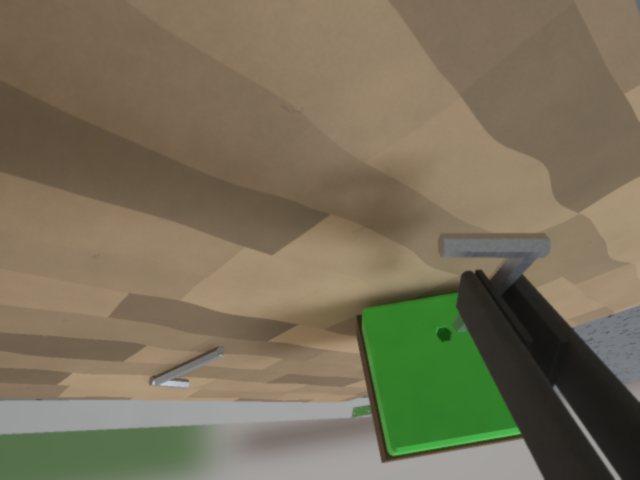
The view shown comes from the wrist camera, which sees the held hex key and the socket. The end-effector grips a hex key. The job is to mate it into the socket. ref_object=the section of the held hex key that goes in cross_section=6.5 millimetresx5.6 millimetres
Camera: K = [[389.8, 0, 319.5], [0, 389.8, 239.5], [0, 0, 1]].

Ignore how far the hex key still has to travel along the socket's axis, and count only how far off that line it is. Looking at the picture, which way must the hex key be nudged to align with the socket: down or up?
Up

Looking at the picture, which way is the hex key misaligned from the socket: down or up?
Down
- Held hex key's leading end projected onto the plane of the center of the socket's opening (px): (447, 343)

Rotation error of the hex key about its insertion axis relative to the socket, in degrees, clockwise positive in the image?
+9

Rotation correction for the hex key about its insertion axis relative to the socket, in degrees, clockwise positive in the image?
-9
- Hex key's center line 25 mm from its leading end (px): (479, 303)
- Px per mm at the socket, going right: 2.2
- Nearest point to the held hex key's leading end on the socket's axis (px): (455, 315)
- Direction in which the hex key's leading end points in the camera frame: [0.03, 0.50, 0.86]
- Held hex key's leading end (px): (459, 325)

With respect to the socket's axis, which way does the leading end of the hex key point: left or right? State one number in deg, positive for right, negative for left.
-3

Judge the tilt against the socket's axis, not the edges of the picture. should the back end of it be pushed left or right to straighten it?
left
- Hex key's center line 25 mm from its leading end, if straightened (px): (475, 301)
